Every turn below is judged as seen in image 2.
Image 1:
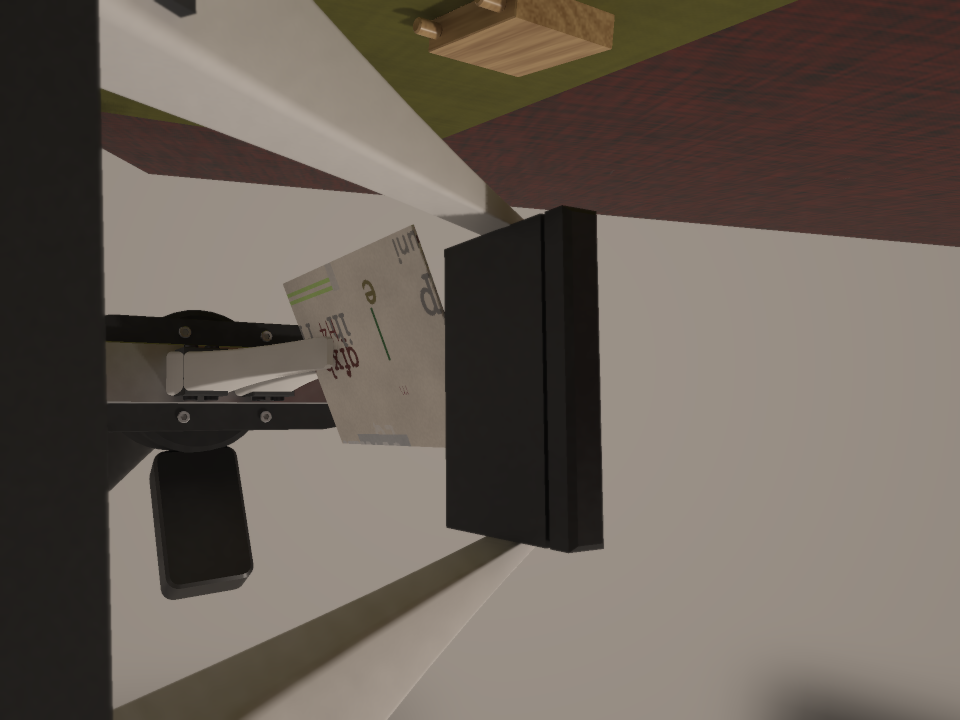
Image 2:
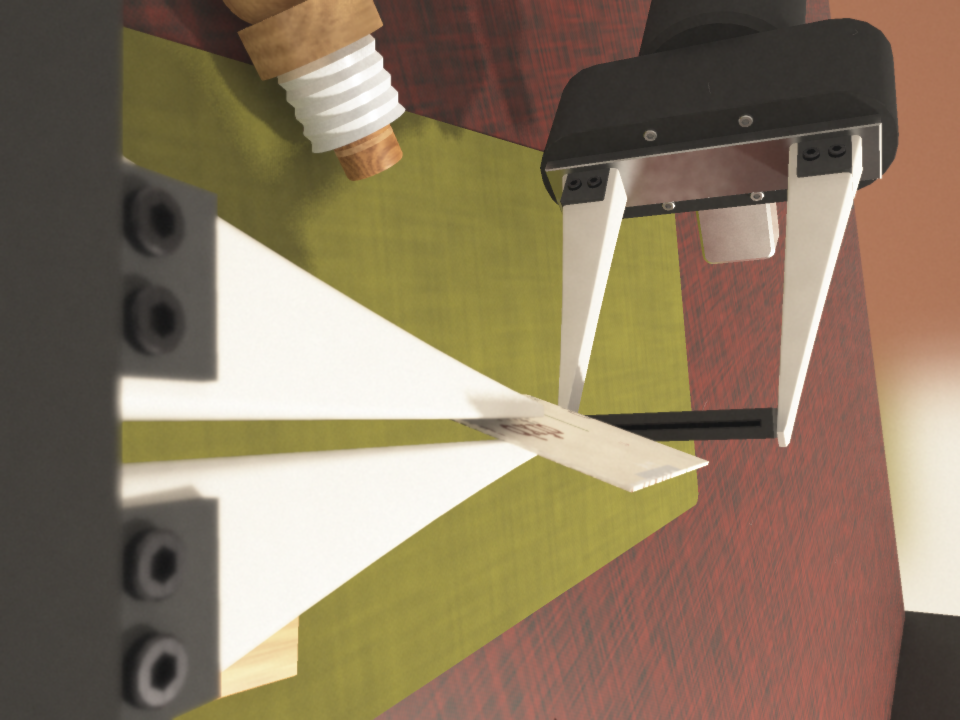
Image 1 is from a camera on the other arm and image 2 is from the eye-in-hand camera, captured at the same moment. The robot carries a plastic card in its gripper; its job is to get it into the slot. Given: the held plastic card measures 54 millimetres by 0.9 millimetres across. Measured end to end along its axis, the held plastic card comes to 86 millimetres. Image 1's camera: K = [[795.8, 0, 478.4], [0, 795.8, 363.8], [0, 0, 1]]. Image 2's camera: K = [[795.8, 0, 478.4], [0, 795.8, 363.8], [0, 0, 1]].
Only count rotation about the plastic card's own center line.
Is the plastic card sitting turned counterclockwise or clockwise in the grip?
clockwise
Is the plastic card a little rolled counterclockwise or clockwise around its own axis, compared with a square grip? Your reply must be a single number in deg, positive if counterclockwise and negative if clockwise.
-22
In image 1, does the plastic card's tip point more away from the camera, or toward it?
toward
